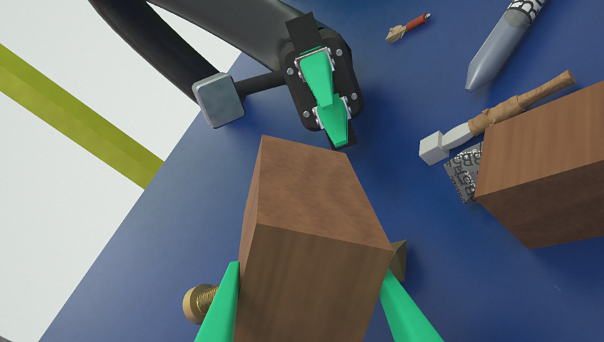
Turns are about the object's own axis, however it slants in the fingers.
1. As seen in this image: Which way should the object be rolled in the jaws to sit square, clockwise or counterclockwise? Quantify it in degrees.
counterclockwise, 12.3°
